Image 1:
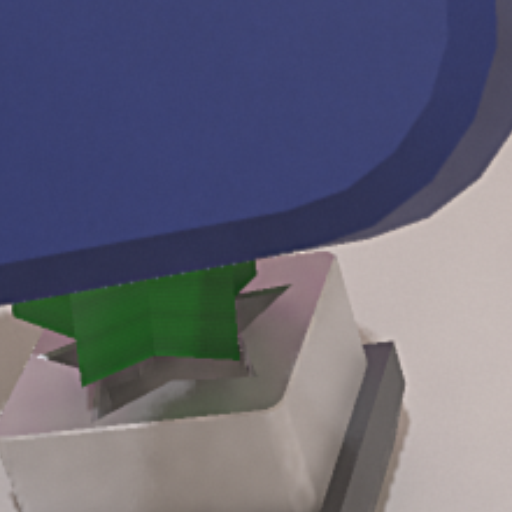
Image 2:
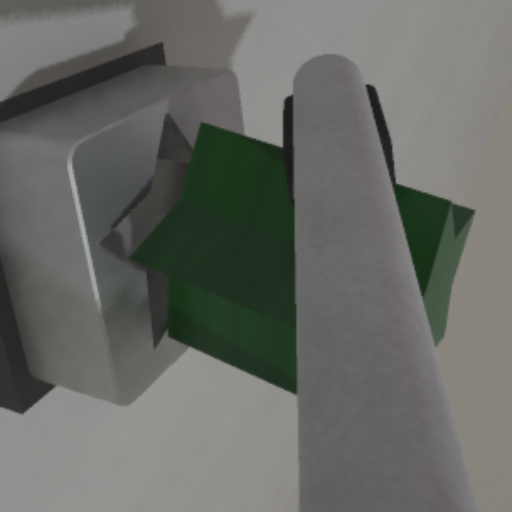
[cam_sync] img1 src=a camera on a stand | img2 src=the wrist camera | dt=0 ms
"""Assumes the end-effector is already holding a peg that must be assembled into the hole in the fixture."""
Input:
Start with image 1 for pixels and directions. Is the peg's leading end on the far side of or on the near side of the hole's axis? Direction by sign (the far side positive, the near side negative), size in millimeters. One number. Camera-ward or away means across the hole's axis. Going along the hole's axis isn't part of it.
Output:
-0.4
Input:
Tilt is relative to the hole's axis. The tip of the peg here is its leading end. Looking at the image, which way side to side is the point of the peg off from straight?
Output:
Left
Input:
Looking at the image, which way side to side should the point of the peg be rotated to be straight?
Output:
Right
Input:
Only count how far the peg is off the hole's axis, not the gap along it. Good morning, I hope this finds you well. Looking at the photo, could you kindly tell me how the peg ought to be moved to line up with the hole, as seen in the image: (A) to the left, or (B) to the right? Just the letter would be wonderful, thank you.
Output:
B
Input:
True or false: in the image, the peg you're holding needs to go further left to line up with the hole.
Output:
False
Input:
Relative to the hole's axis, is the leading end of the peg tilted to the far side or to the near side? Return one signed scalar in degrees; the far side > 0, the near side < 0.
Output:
5
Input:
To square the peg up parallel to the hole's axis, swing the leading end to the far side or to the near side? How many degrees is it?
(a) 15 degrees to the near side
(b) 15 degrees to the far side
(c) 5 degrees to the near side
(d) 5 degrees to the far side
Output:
c
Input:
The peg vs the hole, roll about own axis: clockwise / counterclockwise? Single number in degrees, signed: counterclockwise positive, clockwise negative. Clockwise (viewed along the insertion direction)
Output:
6
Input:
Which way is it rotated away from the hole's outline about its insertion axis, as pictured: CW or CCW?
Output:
CCW
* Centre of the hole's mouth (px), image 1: (166, 341)
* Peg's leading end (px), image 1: (142, 317)
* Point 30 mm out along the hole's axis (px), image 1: (102, 150)
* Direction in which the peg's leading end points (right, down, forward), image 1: [0.08, 0.81, 0.58]
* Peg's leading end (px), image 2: (204, 223)
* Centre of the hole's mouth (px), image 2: (184, 225)
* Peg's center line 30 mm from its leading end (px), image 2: (384, 290)
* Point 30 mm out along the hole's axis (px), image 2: (356, 254)
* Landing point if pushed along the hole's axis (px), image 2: (178, 218)
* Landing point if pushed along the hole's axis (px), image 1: (152, 347)
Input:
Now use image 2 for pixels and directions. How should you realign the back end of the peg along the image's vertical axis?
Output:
Tilt it up
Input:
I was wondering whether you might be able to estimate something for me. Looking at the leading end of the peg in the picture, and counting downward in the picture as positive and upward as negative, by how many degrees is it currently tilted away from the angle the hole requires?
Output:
-10°
